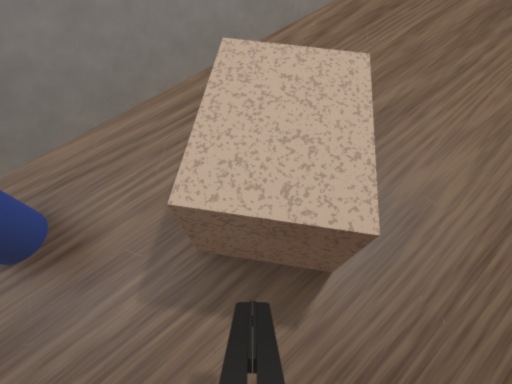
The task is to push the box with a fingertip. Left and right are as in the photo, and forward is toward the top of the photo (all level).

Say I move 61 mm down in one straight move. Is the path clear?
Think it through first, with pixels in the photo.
Path of the gripper's tip: (252, 307) to (252, 315)
Height above the table: 77 mm to 15 mm
Nothing is in the way.
Answer: Yes

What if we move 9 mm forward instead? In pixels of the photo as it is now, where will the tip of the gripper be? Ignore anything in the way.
(252, 288)

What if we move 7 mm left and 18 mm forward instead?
(240, 270)
